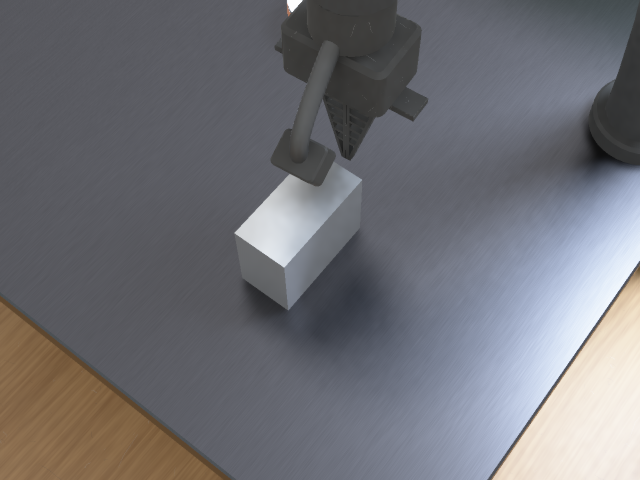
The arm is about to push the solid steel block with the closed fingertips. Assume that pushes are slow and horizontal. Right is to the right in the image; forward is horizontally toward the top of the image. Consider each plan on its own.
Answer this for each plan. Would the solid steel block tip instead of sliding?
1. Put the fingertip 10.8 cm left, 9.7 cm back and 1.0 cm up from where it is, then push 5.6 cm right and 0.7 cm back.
No
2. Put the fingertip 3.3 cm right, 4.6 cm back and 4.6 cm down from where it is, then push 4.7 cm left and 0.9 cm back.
No
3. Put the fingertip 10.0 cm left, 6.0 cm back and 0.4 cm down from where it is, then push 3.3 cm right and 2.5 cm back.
No
